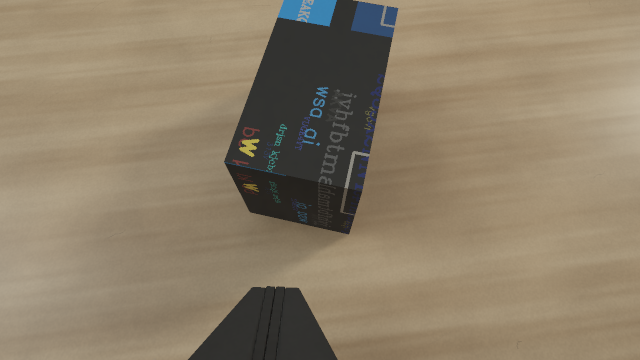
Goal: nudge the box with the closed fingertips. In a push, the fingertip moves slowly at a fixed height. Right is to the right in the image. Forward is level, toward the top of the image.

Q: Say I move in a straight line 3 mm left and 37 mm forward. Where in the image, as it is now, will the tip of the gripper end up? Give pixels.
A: (271, 171)

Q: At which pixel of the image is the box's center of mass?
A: (319, 116)

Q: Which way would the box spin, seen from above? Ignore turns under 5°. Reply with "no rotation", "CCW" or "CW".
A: CW

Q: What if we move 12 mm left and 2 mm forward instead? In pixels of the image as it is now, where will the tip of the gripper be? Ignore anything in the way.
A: (227, 297)

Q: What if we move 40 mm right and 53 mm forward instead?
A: (415, 125)
